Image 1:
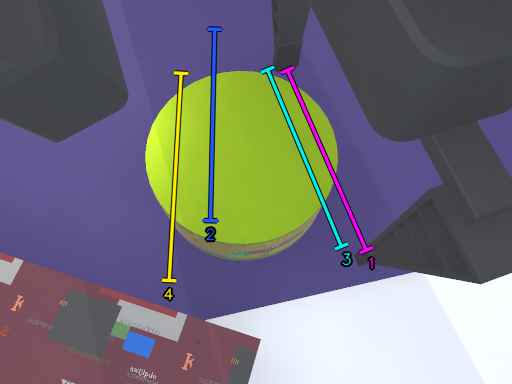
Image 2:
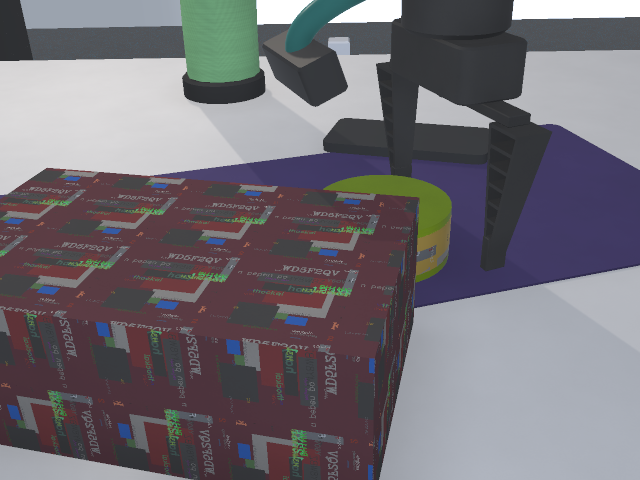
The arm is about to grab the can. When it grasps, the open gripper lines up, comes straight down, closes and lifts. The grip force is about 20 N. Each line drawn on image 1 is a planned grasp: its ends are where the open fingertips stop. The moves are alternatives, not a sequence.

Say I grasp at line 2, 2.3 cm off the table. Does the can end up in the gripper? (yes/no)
no

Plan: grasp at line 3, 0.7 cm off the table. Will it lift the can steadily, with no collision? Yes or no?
No
